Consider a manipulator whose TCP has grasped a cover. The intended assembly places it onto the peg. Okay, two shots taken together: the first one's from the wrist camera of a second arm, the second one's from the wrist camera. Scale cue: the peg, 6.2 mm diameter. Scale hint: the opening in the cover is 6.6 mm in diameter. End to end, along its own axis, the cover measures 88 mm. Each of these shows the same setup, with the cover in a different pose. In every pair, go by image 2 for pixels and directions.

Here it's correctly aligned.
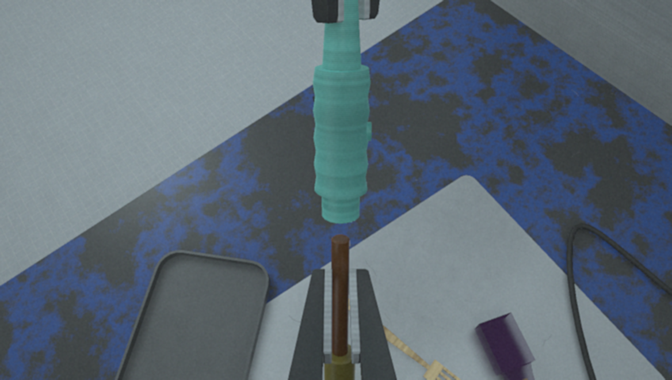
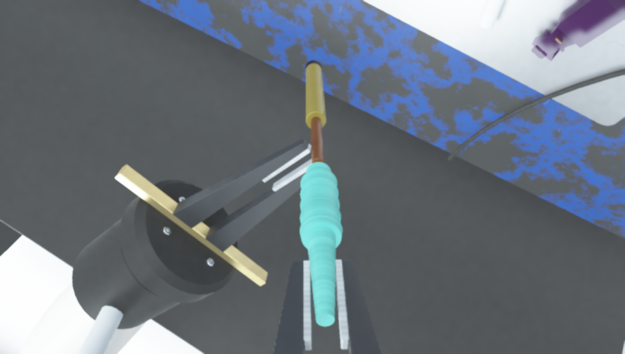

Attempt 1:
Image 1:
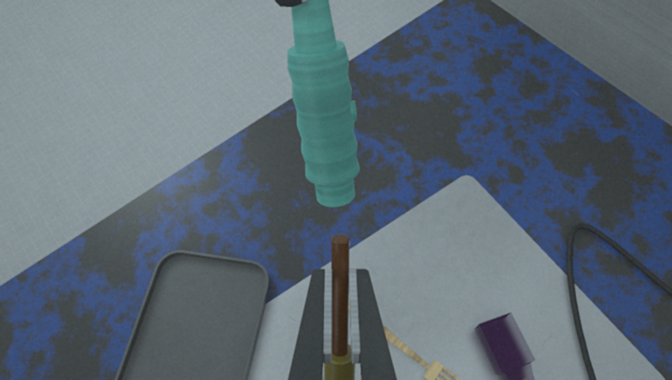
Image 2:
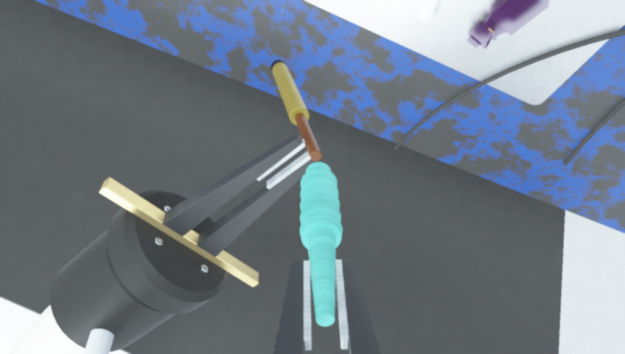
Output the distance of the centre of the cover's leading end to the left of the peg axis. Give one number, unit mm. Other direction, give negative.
2.1

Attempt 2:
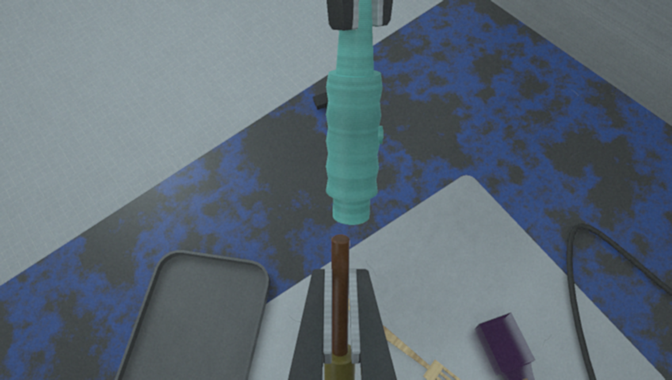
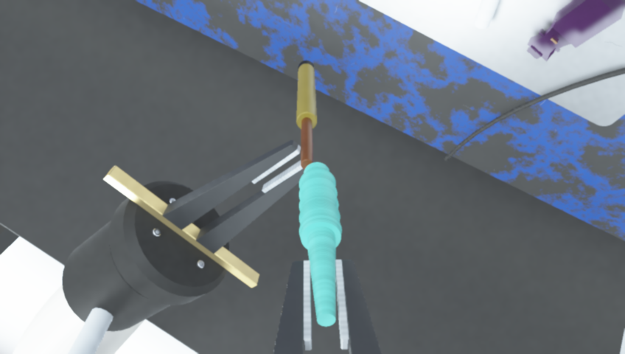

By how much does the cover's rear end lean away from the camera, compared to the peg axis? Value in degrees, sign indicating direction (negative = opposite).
0

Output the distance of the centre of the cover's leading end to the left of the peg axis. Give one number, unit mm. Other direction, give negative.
-4.7

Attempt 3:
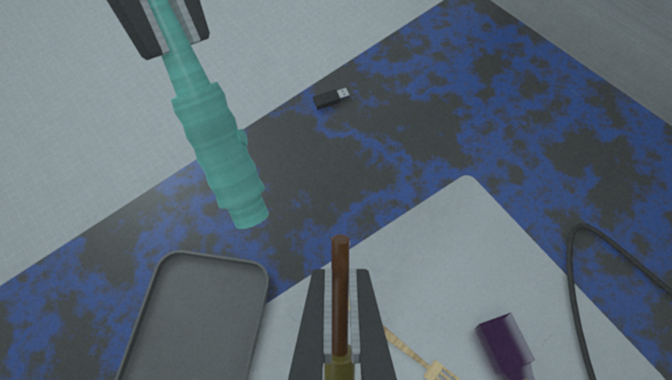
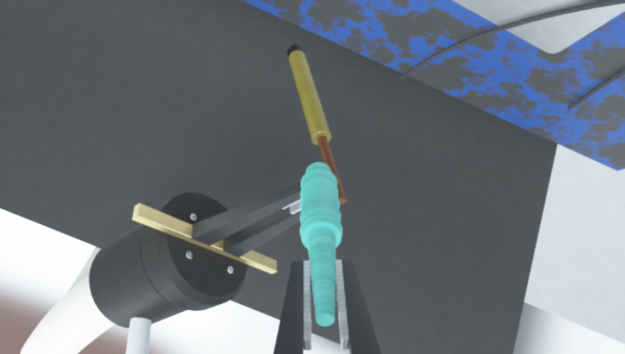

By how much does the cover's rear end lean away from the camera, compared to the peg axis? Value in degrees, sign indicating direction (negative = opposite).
-19

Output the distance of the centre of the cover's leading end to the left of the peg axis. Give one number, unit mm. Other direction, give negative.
6.9

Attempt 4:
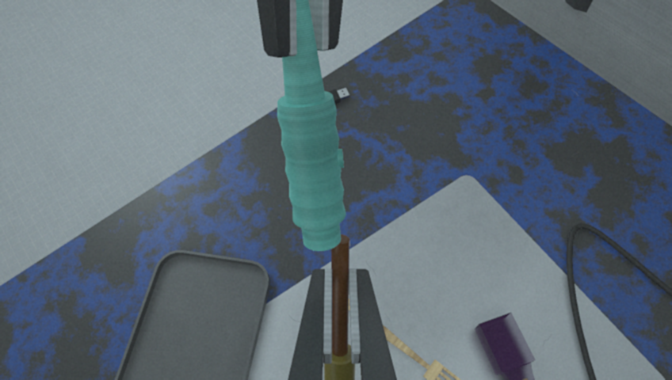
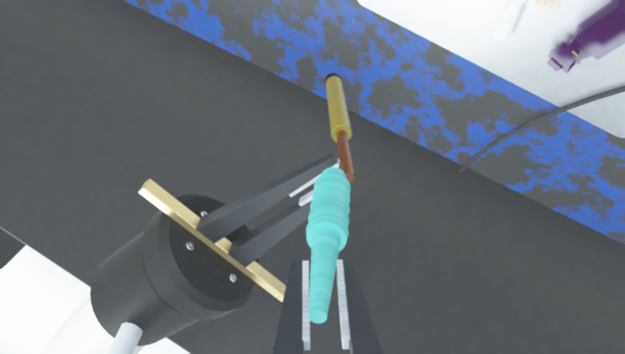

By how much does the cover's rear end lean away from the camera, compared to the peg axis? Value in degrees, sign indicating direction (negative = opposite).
-2

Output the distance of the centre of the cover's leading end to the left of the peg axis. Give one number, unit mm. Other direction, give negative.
7.2
